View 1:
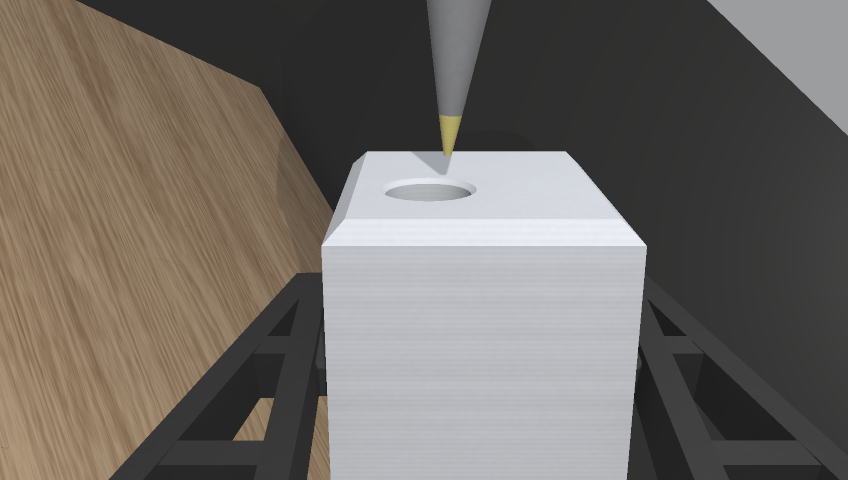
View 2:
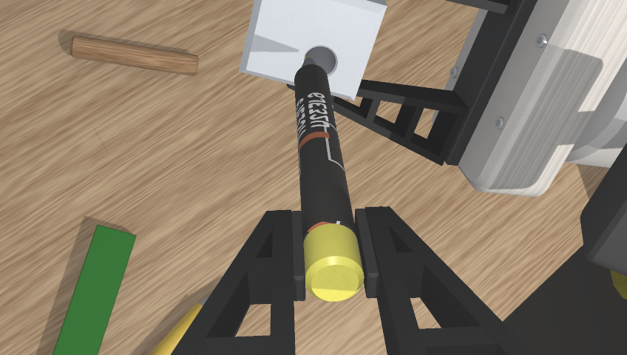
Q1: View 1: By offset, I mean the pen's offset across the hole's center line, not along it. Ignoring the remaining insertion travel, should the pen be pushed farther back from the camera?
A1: No.

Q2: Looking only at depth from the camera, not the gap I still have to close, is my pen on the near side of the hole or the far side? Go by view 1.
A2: It's on the far side.

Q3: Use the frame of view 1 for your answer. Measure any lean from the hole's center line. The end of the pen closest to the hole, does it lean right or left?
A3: It leans left.

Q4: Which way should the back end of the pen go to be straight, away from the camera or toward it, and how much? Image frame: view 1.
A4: Away from the camera, 2 degrees.

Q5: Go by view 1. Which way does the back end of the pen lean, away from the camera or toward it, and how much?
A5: Toward the camera, 2 degrees.

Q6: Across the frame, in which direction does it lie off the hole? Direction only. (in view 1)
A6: right

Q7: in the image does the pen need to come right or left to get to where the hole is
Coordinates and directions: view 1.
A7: left

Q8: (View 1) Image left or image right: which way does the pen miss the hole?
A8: Image right
